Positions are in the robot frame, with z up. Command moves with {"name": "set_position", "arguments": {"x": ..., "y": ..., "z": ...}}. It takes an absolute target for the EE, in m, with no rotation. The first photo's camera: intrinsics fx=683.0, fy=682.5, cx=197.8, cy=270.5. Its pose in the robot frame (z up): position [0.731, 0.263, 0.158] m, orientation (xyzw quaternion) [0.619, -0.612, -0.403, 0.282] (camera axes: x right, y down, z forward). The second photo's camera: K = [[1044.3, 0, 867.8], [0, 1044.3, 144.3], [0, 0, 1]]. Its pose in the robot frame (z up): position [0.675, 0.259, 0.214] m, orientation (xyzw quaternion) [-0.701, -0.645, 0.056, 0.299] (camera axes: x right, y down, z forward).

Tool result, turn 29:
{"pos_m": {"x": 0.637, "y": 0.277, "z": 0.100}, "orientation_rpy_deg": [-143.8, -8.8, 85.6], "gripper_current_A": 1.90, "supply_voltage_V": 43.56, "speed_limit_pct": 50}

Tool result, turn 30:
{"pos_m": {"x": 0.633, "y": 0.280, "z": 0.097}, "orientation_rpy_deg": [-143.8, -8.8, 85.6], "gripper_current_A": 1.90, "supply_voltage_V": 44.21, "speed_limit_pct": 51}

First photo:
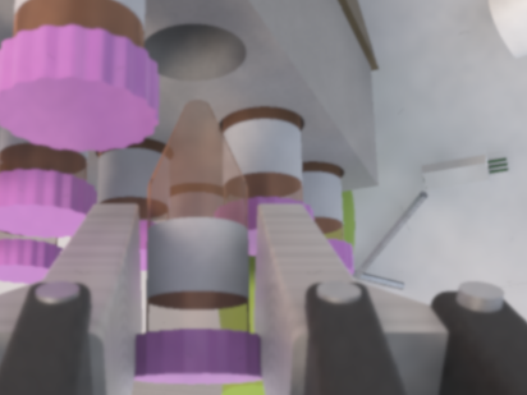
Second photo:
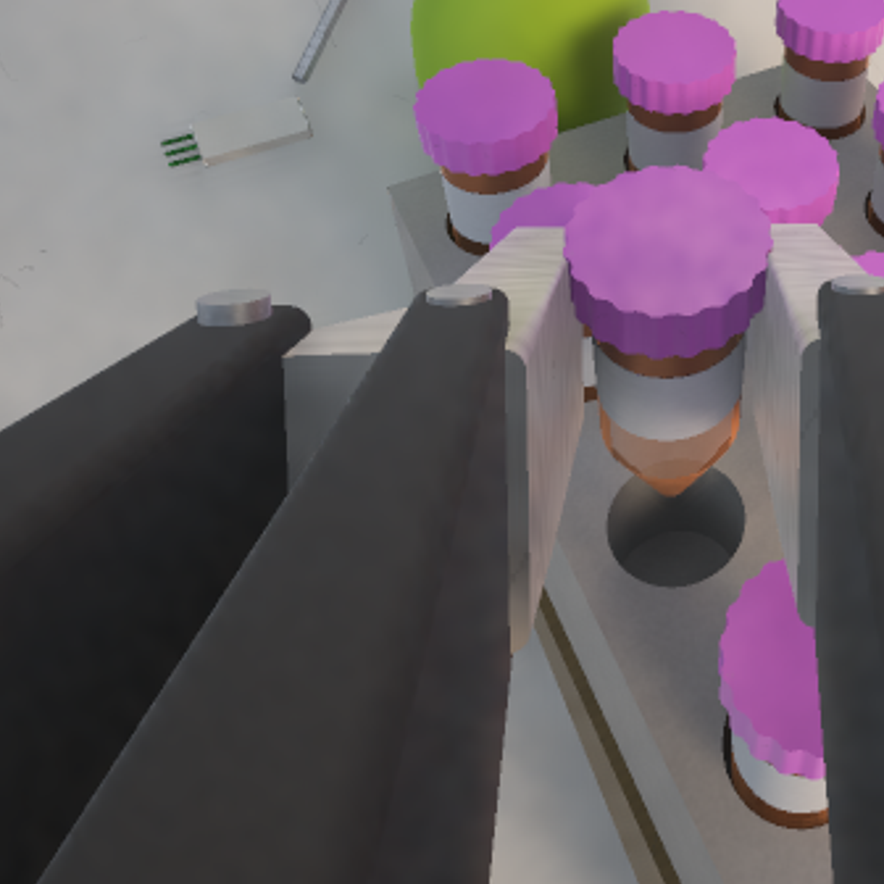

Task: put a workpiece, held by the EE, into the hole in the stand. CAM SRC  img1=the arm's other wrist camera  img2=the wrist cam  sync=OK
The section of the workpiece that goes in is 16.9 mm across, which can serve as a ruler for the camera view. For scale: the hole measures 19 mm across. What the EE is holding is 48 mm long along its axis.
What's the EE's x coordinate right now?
0.633
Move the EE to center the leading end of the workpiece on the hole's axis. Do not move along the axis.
{"name": "set_position", "arguments": {"x": 0.633, "y": 0.281, "z": 0.097}}
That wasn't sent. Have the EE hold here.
{"name": "set_position", "arguments": {"x": 0.633, "y": 0.280, "z": 0.097}}
